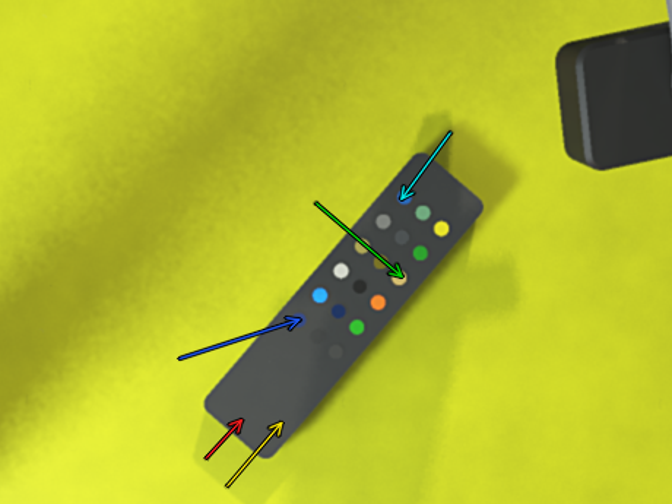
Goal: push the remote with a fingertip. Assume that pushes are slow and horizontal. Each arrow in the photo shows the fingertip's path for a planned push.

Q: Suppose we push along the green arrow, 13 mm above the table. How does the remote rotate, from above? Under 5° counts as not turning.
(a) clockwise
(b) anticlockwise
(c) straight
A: a
